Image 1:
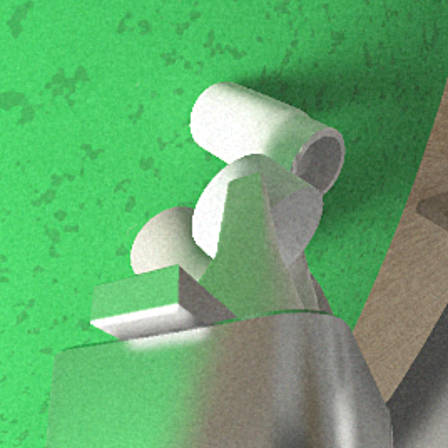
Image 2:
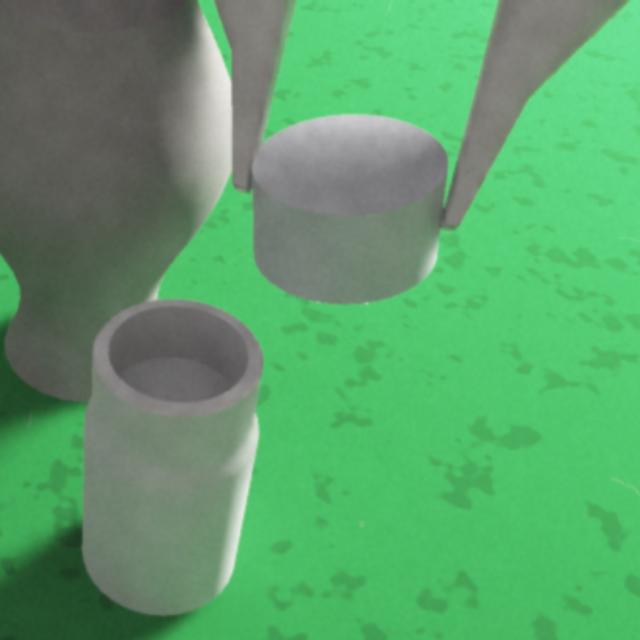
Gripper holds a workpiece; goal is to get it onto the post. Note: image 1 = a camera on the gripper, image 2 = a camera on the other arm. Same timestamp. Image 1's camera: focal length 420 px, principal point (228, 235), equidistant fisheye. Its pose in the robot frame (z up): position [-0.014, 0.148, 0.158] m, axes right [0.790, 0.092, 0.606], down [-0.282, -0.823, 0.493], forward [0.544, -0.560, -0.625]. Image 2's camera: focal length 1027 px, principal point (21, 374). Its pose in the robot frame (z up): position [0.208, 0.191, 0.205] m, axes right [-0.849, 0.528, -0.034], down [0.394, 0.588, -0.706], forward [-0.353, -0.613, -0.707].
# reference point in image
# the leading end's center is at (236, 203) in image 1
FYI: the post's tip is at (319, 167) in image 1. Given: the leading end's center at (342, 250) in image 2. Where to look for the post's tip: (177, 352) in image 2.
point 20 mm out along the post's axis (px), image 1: (358, 189)
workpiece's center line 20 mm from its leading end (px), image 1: (280, 237)
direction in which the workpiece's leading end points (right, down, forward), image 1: [-0.65, -0.56, 0.51]
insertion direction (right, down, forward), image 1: [-0.61, -0.49, 0.62]
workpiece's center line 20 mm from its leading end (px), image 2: (347, 167)
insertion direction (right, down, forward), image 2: [0.03, 0.71, 0.71]
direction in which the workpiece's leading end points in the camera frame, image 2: [0.16, 0.73, 0.66]
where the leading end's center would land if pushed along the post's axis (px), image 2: (339, 264)
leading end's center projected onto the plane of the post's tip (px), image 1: (229, 198)

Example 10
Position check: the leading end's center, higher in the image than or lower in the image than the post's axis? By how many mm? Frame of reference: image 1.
lower, 26 mm

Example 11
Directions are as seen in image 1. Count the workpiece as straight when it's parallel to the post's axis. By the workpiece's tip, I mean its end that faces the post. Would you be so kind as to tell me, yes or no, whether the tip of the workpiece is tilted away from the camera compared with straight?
No

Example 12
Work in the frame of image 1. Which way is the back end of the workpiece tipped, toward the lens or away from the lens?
Away from the lens

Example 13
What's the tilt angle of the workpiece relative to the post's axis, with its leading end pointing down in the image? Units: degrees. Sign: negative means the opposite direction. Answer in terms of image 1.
-3

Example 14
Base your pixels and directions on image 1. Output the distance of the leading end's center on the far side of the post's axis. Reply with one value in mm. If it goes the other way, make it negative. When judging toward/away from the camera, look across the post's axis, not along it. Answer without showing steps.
-36

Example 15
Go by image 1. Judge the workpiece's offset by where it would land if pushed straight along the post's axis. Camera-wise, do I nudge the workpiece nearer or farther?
farther
